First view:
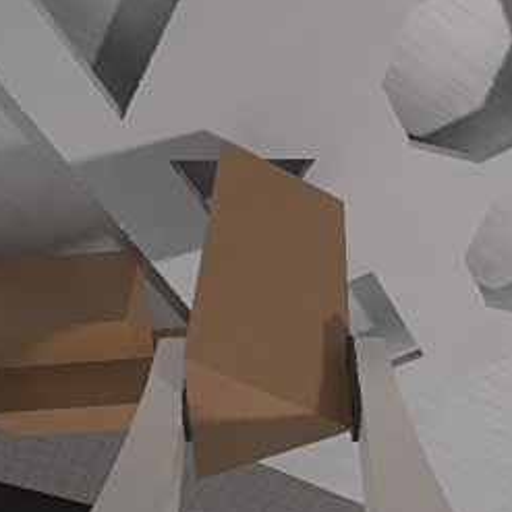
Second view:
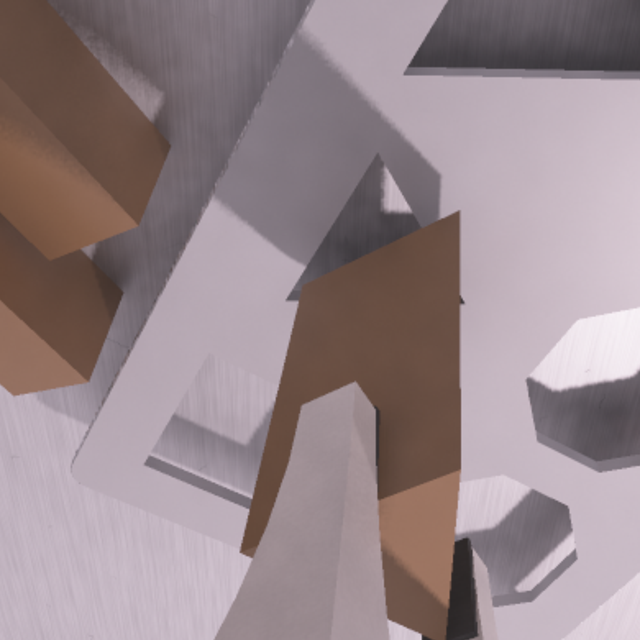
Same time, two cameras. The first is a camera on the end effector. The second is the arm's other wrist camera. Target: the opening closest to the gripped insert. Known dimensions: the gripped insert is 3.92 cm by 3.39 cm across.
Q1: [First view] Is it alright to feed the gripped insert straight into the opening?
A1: No. Tilt the gripped insert's rear end 2.5° right, pivoting on its tip. Turn it 30.0° counterclockwise, as seen from its rear end. Shift the gripped insert 6.5 mm left and 3.7 mm away from the camera. Then guide it straight in.
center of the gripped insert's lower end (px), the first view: (264, 199)
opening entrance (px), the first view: (242, 196)
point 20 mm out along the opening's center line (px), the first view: (240, 234)
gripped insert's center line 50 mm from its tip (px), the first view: (254, 314)
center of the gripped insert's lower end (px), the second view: (403, 289)
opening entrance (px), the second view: (376, 256)
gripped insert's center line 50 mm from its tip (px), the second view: (392, 425)
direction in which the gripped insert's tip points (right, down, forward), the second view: [0.06, -0.65, 0.76]
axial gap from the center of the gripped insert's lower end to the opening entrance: 7.5 mm
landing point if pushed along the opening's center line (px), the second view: (403, 272)
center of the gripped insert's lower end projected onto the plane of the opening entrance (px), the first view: (265, 186)
